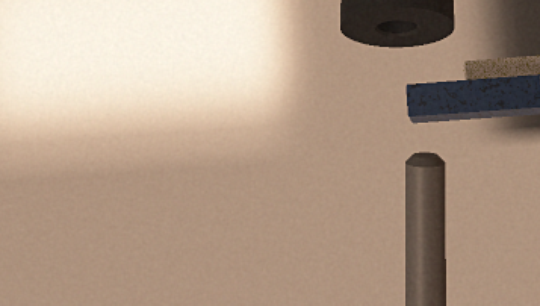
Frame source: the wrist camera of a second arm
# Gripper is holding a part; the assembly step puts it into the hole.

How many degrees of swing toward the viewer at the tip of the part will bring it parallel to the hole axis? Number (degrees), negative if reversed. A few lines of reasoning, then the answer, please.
If it were straight, the part would be seen about 79° from end-on
It's seen about 103° from end-on
Its rear end leans 103 - 79 = 24° away from the viewer, so its tip points toward the viewer
So: -24
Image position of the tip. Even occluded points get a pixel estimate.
(425, 155)
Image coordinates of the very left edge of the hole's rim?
(377, 28)
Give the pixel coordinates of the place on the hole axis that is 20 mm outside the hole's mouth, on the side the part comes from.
(398, 168)
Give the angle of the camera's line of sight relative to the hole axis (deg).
70
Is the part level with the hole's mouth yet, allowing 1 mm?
No
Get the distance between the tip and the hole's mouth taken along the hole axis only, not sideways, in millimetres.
18.2
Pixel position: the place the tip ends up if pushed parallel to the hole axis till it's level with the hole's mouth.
(421, 28)
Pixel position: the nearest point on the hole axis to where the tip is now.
(398, 155)
